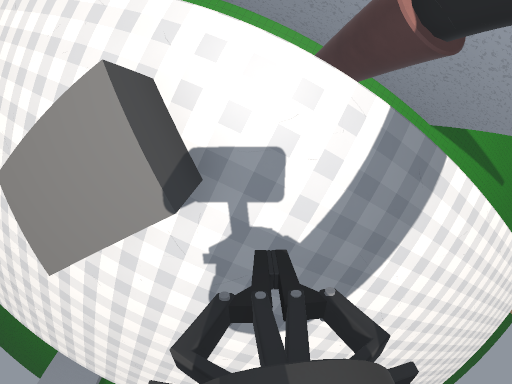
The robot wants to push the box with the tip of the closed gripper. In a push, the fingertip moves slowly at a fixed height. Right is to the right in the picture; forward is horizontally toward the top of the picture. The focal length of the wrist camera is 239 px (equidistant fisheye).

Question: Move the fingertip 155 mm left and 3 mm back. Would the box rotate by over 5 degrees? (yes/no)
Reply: yes

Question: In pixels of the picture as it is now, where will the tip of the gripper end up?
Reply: (61, 247)

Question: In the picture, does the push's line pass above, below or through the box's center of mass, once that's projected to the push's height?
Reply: Below it

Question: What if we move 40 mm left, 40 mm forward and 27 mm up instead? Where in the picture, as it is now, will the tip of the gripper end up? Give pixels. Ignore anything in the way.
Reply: (184, 210)

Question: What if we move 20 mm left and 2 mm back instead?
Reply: (236, 261)

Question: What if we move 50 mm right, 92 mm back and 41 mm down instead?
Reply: (316, 312)

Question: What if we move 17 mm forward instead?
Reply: (271, 231)

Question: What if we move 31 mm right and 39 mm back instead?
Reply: (313, 303)

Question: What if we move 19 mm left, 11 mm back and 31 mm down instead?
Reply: (241, 248)

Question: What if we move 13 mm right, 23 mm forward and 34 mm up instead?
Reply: (309, 253)
